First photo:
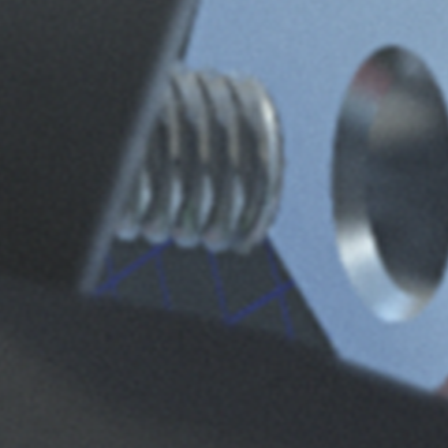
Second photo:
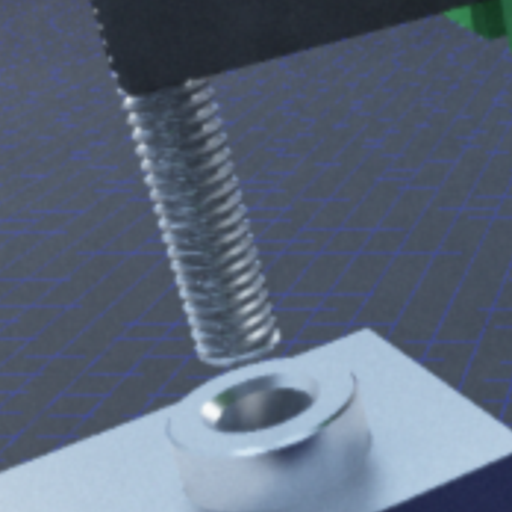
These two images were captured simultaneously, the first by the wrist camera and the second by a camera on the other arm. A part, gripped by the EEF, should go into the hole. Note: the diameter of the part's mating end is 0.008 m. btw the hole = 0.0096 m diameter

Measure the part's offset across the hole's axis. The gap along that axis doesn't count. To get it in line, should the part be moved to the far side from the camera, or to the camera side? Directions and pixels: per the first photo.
To the camera side, 0.8 mm.
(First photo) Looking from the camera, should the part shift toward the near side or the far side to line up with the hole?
Near side
